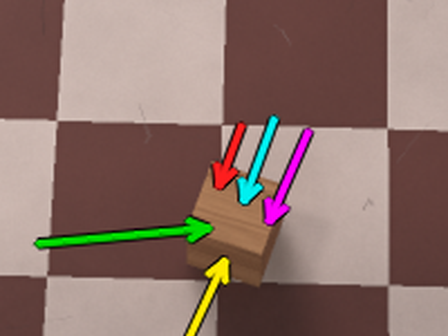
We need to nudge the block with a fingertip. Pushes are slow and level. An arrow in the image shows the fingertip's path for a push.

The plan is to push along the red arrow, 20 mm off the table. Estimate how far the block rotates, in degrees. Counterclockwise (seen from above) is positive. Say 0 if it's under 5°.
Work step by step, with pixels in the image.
The push goes from [241, 125] to [219, 185].
In the image, it goes mostly down.
The center of mass is at [236, 225]. Projected to the push's height, it's at [236, 217].
The push's line passes left of the center of mass.
Pushing down, left of the center of mass, turns it counterclockwise.
Answer: 30
